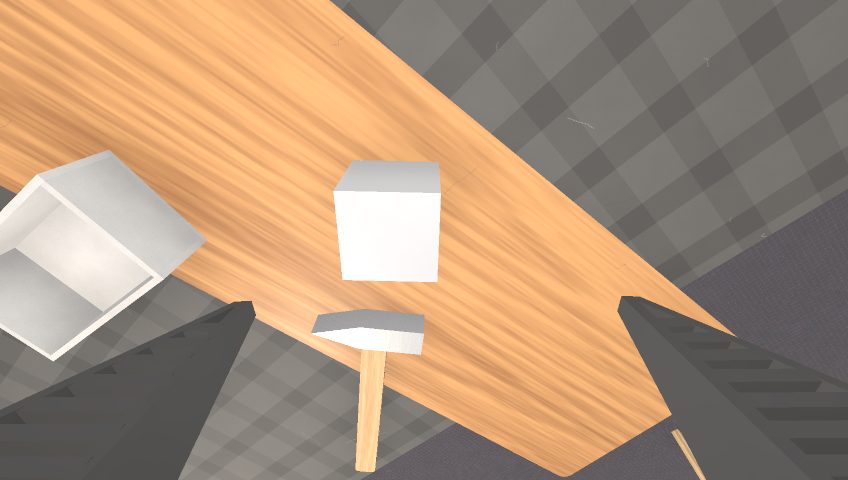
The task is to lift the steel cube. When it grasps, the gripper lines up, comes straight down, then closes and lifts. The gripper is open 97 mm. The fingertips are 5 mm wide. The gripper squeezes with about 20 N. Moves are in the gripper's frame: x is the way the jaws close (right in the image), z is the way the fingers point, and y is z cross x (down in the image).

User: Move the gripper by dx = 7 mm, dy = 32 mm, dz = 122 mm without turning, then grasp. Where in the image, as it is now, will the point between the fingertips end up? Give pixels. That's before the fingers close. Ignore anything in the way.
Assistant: [444, 219]

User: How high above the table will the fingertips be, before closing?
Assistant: 25 mm

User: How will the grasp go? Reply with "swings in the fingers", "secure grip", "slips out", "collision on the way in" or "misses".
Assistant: collision on the way in
